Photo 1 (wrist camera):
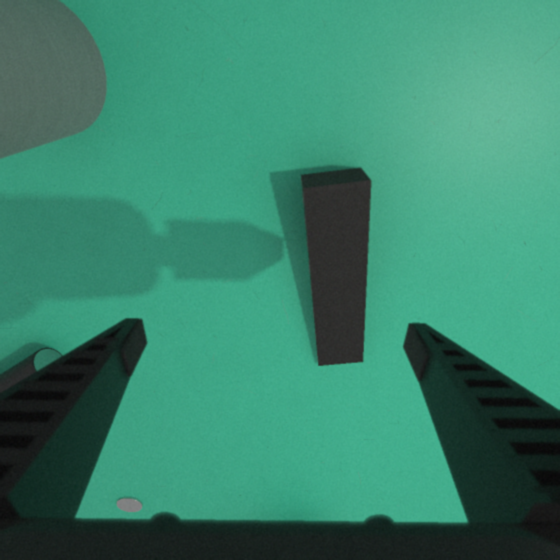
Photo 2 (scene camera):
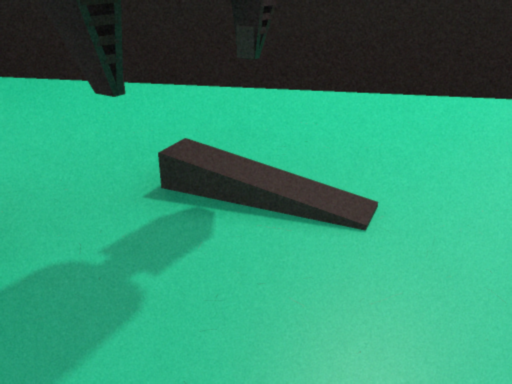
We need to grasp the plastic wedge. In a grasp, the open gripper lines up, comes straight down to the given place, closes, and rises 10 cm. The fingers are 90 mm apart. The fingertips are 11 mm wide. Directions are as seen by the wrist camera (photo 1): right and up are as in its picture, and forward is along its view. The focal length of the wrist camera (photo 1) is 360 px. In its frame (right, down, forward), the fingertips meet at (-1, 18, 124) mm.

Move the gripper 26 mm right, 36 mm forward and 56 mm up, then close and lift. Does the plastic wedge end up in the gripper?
Yes

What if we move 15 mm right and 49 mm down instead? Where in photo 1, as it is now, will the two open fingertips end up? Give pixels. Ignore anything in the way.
(187, 472) and (447, 475)
